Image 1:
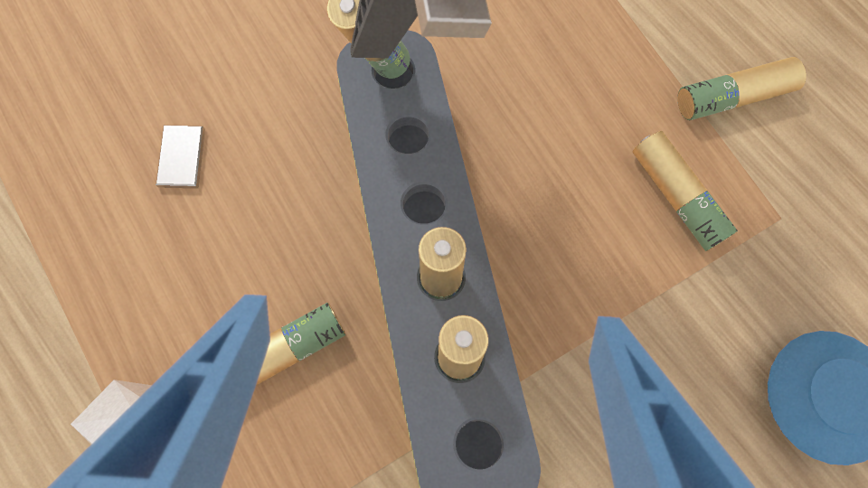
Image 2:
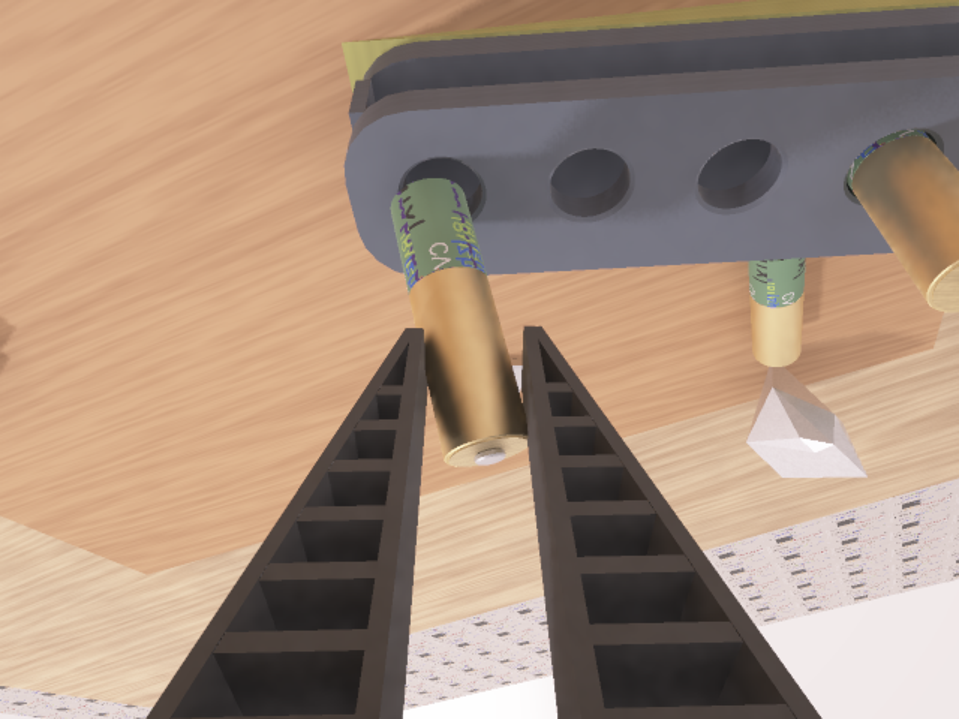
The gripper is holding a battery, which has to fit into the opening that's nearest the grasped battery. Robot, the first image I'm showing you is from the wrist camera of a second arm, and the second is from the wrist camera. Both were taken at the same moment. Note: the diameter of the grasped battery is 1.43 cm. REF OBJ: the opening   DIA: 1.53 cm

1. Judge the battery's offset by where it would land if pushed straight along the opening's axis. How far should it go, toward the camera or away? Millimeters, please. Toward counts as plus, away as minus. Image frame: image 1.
+2.7 mm
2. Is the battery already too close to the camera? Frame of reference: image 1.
No
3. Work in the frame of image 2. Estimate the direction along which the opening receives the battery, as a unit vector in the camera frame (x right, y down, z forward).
[-0.02, -0.77, 0.64]
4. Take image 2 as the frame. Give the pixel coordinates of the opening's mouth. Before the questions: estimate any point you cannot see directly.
(442, 195)
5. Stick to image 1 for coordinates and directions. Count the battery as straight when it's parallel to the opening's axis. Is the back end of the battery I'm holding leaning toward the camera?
Yes.
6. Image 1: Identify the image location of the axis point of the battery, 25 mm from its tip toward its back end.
(372, 36)
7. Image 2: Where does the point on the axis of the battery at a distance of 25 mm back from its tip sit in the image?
(455, 316)
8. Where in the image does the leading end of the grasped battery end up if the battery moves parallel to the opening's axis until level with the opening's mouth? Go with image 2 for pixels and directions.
(428, 195)
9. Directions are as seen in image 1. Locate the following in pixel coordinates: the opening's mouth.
(393, 69)
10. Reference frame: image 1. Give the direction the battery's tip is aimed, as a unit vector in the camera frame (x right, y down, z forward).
[0.21, 0.08, 0.97]
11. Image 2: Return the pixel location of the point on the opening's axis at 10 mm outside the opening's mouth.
(441, 228)
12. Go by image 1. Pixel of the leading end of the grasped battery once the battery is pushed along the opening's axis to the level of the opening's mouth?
(392, 63)
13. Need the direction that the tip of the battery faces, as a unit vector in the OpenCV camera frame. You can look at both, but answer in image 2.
[-0.23, -0.89, 0.40]
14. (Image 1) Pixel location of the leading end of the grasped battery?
(392, 60)
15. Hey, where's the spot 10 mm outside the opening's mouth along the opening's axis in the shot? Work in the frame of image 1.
(391, 54)
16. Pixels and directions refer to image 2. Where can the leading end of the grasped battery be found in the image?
(427, 202)
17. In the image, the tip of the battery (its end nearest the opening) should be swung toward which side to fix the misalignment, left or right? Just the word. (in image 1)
left
